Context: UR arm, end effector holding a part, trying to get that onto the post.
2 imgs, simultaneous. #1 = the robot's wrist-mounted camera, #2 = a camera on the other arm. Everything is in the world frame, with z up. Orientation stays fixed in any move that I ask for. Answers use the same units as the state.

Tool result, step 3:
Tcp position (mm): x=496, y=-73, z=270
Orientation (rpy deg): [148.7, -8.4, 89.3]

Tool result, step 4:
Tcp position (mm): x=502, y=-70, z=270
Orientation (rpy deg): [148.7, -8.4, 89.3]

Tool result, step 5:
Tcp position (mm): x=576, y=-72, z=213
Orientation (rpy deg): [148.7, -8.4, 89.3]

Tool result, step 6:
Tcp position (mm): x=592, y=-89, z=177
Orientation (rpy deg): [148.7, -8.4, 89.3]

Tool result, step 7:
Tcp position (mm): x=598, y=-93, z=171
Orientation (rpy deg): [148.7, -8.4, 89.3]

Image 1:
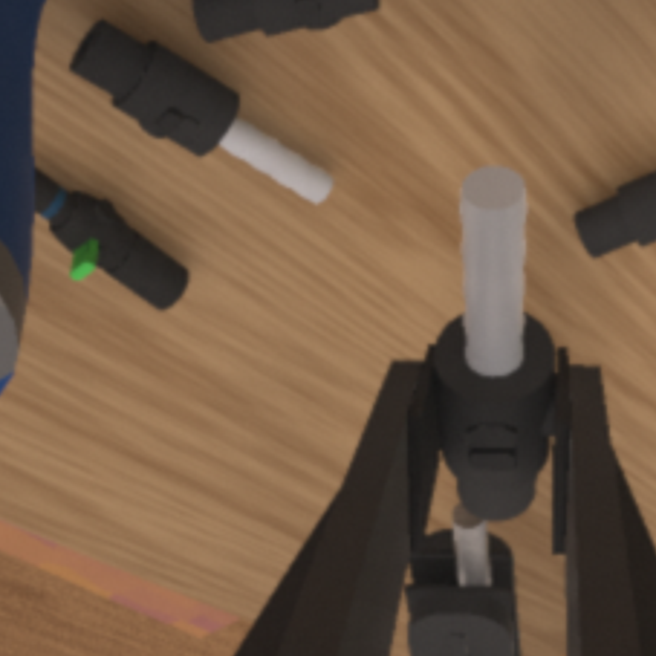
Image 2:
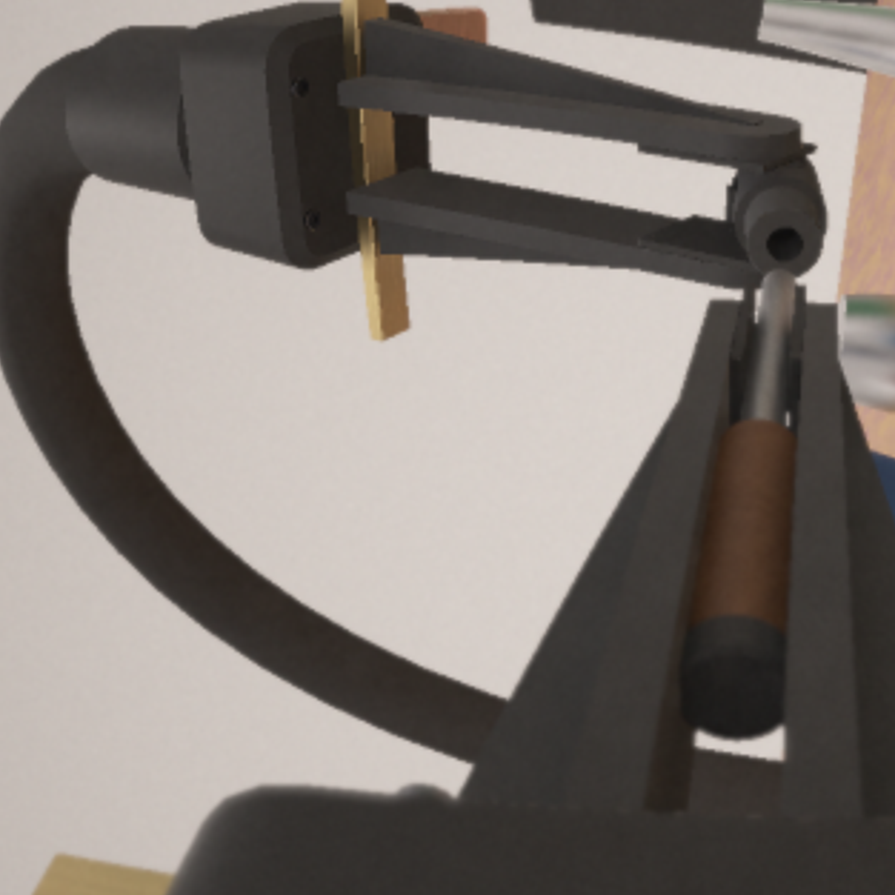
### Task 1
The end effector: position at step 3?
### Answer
x=496, y=-73, z=270
